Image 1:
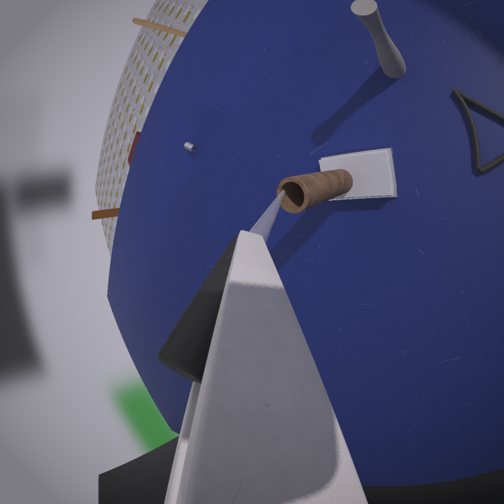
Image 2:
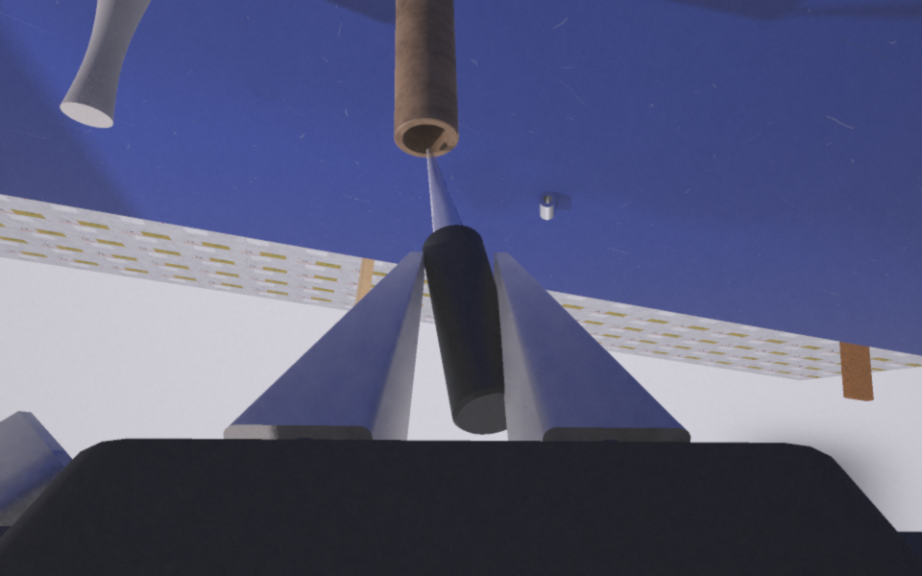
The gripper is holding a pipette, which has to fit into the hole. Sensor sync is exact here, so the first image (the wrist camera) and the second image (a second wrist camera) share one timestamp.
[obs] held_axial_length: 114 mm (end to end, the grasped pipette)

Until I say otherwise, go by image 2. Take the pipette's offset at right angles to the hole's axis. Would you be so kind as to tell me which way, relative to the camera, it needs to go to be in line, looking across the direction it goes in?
Toward the camera
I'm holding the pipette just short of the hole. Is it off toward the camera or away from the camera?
It's off away from the camera.
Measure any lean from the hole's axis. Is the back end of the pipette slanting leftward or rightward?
It slants rightward.
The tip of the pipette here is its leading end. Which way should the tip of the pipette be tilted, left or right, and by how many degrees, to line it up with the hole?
Right, 7 degrees
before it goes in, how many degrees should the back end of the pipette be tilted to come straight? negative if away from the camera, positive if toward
-23°
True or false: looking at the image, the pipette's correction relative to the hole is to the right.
False
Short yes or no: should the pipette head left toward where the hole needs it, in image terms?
Yes
